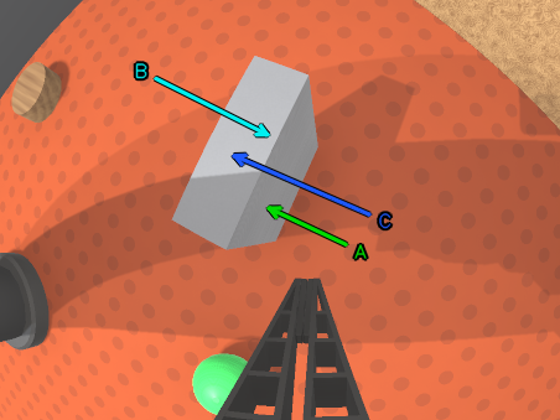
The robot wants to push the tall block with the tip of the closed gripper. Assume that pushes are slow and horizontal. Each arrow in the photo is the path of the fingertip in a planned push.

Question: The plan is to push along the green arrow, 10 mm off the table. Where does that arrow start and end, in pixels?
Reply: From (345, 244) to (269, 208)

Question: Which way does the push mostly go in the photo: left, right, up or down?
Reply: left

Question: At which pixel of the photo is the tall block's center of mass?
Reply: (266, 172)

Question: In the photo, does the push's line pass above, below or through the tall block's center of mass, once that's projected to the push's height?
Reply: Below it

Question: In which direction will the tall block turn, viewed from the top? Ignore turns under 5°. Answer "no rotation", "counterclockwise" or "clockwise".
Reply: clockwise
